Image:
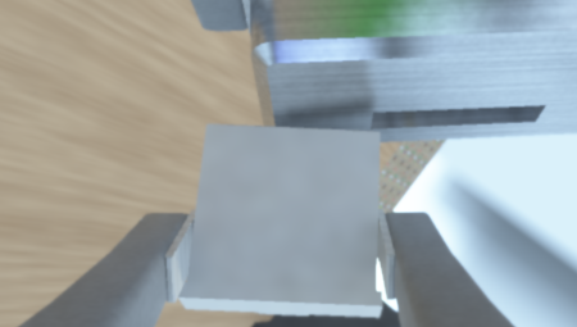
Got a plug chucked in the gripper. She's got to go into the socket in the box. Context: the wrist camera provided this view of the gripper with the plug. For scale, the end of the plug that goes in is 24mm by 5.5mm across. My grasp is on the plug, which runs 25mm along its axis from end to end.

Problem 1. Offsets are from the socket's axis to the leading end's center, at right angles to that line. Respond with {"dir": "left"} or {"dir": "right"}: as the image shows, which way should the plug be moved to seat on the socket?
{"dir": "right"}
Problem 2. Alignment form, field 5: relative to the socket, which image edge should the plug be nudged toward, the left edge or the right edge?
Right edge
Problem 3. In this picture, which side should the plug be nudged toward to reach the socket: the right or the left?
It should be nudged toward the right.
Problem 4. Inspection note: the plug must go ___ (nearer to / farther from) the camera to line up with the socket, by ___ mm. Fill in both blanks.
Farther from, 2 mm
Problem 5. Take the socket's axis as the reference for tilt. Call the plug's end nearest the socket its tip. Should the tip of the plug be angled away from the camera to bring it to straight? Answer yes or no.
no
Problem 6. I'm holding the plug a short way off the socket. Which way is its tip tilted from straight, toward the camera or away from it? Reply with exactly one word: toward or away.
away
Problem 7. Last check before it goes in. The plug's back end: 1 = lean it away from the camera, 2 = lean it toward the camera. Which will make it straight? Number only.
1
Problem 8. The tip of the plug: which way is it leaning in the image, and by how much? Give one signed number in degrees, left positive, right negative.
-5°
